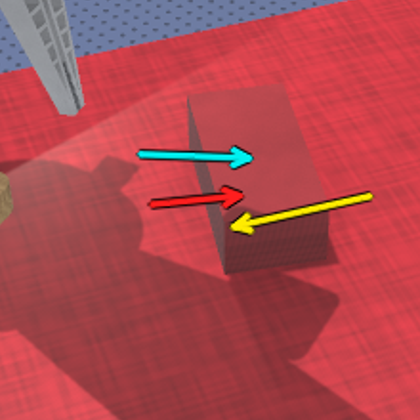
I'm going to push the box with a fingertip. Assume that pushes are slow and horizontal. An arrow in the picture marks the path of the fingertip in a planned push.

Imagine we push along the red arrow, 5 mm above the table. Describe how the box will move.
It slides along with almost no turn.
